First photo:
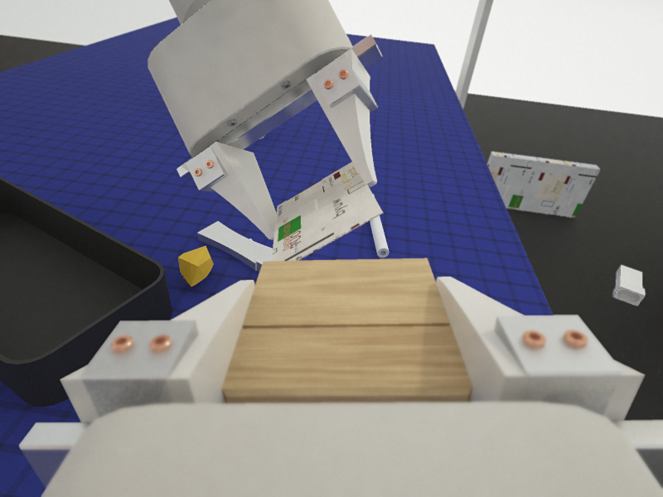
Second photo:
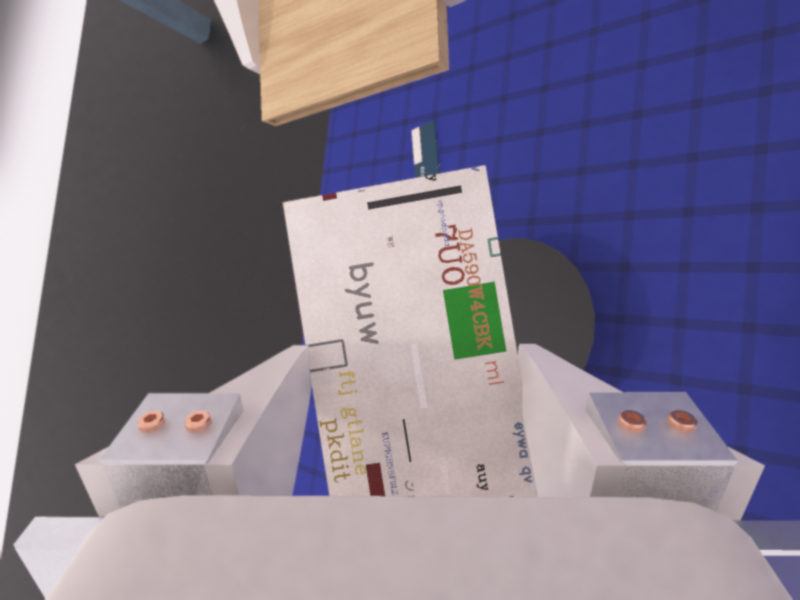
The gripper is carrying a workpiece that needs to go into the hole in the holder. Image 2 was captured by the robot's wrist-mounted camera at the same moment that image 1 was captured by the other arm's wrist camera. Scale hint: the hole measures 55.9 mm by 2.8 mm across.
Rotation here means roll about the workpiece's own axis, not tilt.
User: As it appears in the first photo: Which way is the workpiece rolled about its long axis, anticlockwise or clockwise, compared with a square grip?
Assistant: Clockwise
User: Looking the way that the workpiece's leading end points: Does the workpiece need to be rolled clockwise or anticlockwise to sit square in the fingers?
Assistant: Clockwise
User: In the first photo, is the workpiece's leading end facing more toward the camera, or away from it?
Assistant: Toward
